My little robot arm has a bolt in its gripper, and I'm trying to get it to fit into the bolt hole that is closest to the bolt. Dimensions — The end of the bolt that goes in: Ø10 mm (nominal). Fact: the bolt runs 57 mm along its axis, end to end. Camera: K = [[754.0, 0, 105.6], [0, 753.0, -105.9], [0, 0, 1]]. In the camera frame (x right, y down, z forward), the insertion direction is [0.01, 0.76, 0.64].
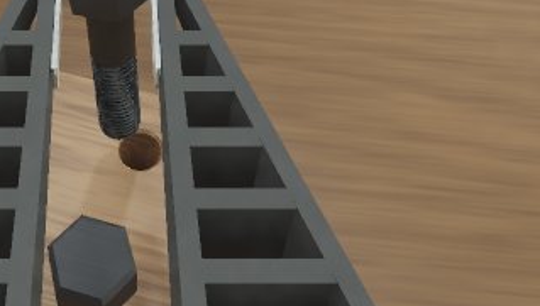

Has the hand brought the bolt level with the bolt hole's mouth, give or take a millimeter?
No
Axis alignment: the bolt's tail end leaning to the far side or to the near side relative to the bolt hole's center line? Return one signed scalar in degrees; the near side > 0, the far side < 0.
+2
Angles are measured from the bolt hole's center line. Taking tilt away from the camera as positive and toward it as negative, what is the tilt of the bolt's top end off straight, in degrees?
-2°
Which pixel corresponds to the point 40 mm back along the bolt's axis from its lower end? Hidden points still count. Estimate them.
[109, 13]
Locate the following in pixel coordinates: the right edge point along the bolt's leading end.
[140, 122]
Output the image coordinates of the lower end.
[119, 122]
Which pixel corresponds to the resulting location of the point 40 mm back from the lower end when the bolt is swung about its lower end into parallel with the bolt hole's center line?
[119, 8]
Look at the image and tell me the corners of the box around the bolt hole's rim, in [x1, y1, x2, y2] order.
[118, 131, 160, 169]
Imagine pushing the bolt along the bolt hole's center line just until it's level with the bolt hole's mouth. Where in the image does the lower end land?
[119, 151]
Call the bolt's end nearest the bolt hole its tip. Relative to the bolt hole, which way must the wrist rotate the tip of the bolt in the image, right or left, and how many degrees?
Left, 3 degrees
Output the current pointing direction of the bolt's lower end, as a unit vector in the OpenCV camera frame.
[0.06, 0.74, 0.67]
